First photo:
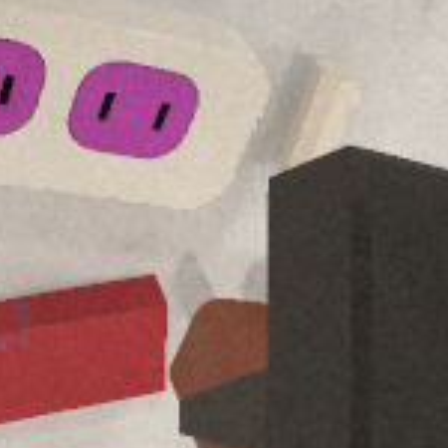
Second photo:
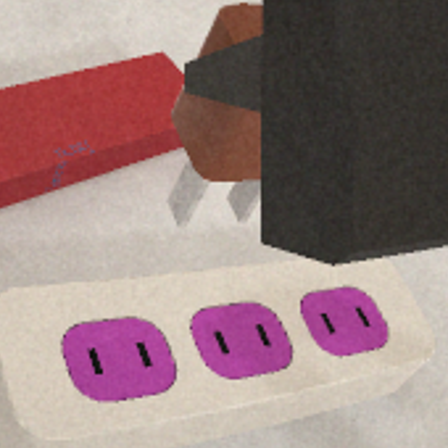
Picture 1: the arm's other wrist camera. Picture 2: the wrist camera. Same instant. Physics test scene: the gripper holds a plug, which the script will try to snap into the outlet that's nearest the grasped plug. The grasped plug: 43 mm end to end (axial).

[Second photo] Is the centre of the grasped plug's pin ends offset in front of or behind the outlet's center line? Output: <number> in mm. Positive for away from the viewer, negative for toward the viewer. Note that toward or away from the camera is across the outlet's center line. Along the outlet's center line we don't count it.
-0.8
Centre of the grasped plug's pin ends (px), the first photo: (216, 269)
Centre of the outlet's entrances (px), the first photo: (134, 111)
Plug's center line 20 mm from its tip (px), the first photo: (257, 351)
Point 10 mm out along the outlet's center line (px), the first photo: (145, 134)
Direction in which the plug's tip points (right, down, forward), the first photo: [-0.34, -0.74, 0.57]
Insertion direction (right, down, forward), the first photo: [-0.34, -0.74, 0.58]
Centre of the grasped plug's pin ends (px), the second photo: (206, 213)
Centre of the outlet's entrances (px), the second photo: (120, 357)
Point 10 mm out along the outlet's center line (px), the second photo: (131, 336)
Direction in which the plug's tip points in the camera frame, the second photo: [-0.40, 0.71, 0.58]
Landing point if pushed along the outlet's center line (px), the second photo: (121, 362)
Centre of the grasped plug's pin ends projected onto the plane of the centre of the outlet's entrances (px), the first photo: (135, 106)
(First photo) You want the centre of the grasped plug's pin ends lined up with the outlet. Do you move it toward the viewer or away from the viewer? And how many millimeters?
Away, 0.9 mm
